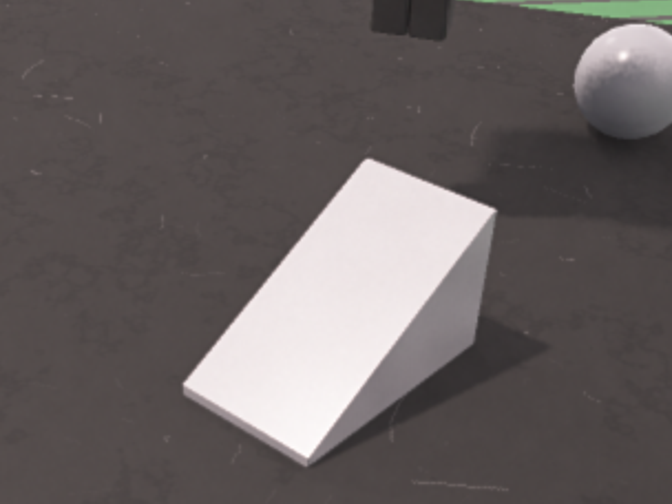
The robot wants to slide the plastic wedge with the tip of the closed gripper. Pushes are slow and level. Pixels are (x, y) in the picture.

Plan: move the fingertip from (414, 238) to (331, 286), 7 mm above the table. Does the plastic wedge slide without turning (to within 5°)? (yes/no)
no

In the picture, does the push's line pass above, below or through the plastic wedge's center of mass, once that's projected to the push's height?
Above it

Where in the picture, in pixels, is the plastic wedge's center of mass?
(362, 307)

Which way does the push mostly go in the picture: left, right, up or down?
left
